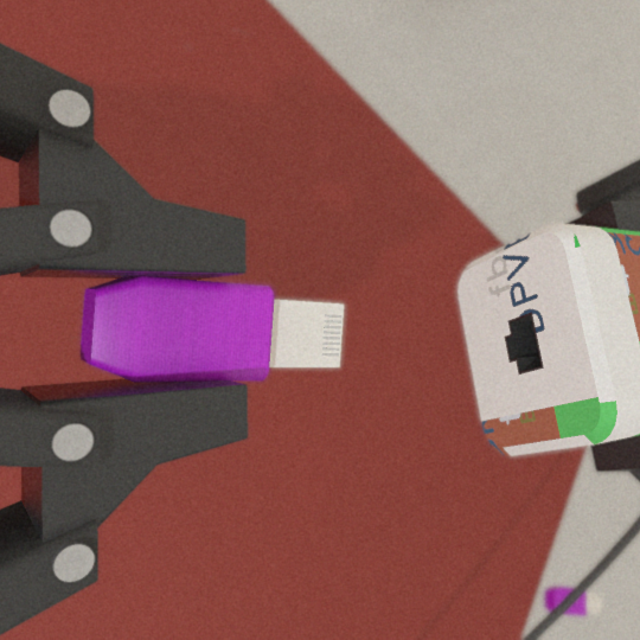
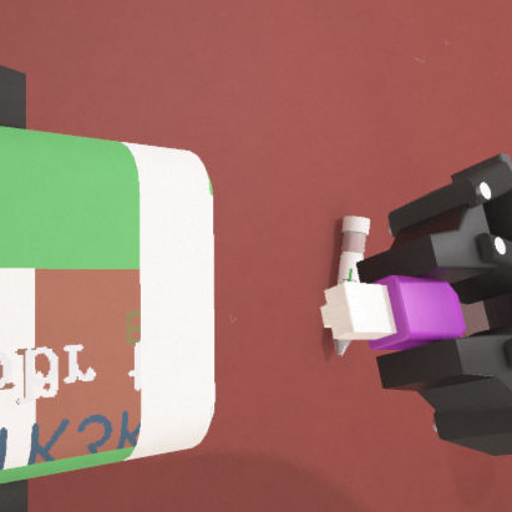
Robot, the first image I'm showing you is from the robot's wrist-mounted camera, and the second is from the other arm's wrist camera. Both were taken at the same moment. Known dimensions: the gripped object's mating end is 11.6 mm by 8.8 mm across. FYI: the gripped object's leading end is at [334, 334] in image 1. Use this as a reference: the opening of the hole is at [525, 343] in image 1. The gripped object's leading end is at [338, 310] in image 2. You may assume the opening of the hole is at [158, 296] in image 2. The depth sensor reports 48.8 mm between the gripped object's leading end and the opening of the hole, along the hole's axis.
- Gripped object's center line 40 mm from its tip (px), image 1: [99, 325]
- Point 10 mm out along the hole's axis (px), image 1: [493, 345]
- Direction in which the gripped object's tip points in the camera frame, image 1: [0.79, 0.06, 0.61]
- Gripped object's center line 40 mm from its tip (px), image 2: [443, 315]
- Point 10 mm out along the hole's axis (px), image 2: [203, 295]
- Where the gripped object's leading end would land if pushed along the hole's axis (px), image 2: [154, 319]
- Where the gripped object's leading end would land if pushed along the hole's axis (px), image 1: [517, 327]
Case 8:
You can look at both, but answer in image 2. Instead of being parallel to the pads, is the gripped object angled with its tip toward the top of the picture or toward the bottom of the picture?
Up
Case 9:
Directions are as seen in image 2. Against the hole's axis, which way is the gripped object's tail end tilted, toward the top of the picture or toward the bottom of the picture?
Down
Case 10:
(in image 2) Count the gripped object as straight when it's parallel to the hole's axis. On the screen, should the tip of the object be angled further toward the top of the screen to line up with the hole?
No
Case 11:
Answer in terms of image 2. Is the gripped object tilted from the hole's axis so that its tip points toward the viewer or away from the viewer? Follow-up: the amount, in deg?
0°
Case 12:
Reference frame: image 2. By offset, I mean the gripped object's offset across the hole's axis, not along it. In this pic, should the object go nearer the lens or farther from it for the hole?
Nearer
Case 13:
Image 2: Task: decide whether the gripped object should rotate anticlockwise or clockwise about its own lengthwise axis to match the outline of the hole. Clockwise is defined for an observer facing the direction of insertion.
Anticlockwise
